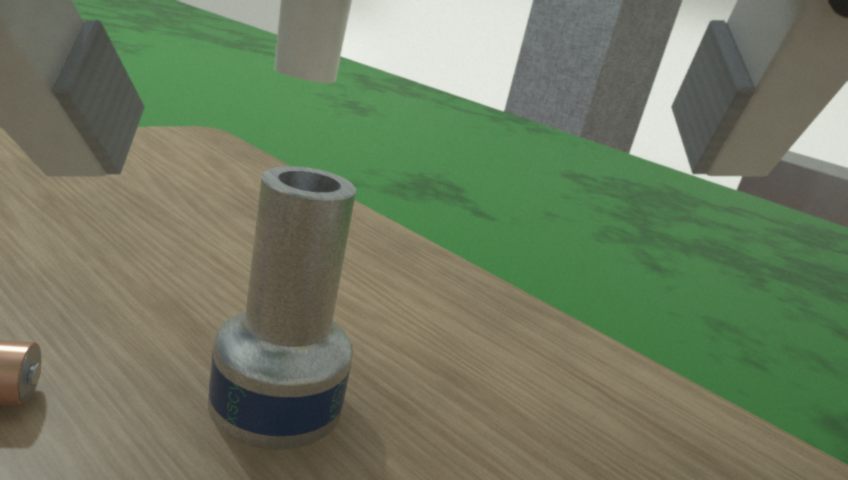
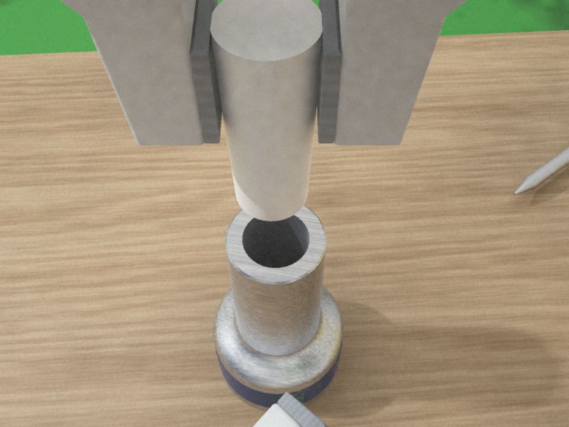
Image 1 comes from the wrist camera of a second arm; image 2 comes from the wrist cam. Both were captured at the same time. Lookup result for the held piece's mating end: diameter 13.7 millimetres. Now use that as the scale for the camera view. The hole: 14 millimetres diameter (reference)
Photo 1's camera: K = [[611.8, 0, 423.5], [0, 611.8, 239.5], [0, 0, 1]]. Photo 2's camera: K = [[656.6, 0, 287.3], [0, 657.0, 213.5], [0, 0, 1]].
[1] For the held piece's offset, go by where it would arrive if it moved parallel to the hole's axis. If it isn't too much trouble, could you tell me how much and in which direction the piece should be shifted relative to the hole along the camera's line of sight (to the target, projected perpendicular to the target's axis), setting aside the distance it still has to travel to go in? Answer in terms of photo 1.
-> 2.7 mm away from the camera
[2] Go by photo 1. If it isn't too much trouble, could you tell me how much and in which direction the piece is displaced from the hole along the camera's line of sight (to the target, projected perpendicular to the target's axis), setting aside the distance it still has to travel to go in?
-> 2.7 mm toward the camera
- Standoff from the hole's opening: 23.2 mm
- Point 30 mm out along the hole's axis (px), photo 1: [330, 43]
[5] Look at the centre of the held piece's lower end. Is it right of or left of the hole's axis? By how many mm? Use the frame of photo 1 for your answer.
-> Left, 4.1 mm
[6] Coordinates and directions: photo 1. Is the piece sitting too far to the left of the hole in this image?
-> Yes
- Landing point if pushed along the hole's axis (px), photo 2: [274, 259]
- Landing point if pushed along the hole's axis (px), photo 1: [290, 182]
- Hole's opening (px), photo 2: [275, 238]
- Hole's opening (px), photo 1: [309, 181]
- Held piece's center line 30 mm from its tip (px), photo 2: [267, 57]
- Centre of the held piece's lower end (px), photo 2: [271, 191]
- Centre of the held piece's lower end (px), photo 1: [305, 74]
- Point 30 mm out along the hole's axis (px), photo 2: [273, 143]
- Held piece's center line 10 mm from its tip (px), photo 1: [312, 24]
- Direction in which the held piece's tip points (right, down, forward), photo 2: [0.00, 0.57, 0.82]
